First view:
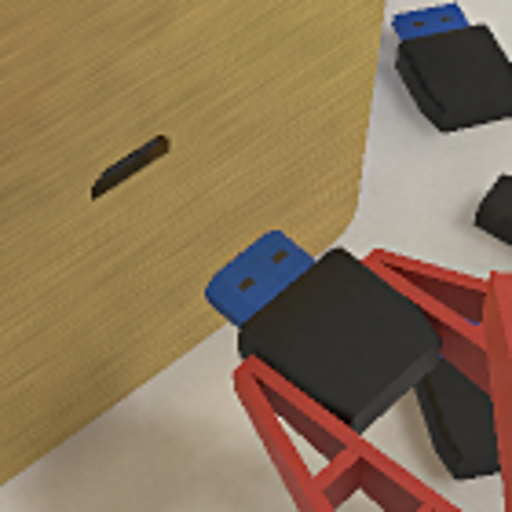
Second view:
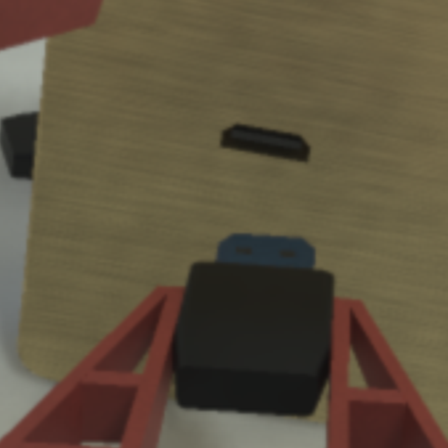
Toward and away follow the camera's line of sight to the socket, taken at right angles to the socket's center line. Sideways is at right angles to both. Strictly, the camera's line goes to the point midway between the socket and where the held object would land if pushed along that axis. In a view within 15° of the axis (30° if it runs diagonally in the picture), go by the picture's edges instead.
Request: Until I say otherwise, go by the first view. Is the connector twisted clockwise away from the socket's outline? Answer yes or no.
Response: No
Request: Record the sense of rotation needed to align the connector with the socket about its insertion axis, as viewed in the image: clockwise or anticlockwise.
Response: clockwise
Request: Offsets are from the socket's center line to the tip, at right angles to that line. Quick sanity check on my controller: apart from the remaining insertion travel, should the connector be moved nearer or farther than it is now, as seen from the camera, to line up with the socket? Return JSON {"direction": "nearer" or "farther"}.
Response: {"direction": "nearer"}
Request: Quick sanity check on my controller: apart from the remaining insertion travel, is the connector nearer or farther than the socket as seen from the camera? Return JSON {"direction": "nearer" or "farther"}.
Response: {"direction": "farther"}
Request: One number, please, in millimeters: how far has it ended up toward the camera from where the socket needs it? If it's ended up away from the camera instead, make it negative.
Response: -7 mm
